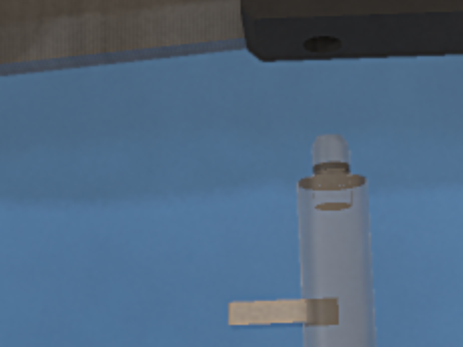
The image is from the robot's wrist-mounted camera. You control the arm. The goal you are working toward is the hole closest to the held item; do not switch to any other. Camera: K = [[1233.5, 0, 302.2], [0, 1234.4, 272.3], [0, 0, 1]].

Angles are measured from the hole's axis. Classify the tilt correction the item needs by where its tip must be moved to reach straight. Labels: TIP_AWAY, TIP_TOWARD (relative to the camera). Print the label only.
TIP_AWAY
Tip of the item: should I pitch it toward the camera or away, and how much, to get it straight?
Away, 3.5°
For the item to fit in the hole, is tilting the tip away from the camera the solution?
Yes
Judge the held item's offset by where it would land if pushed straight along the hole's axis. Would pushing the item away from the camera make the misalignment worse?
No
